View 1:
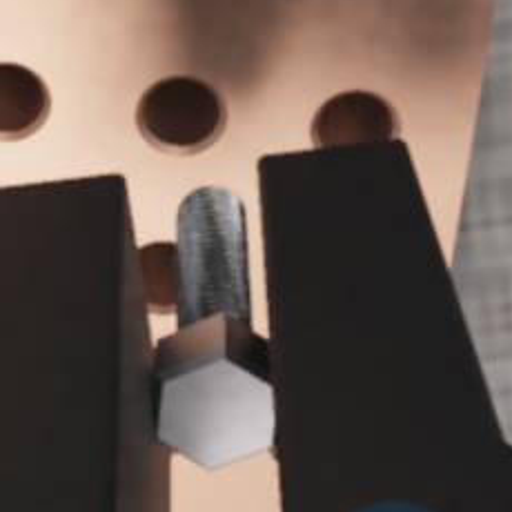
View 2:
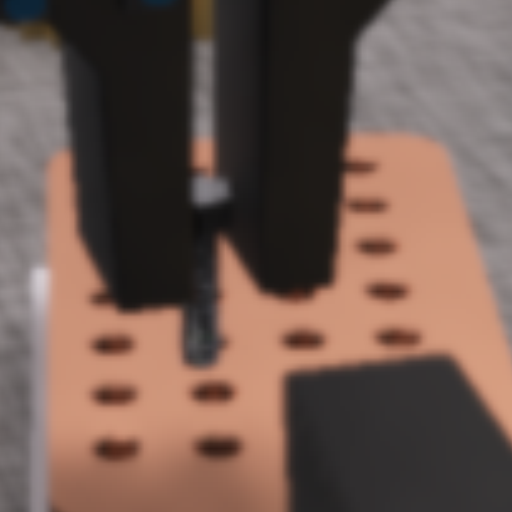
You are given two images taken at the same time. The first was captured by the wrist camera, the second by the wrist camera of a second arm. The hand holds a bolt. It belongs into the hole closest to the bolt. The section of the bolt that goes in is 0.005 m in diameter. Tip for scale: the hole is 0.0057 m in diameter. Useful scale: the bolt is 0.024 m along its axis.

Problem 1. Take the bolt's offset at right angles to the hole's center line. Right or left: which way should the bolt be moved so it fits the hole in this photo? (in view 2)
right
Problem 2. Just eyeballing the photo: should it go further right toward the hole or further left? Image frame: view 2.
It should go further right.
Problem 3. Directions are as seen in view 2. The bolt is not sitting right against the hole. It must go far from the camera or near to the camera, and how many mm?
Near to the camera, by 1.1 mm.
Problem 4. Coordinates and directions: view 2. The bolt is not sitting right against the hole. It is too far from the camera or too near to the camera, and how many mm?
Too far from the camera, by 1.1 mm.
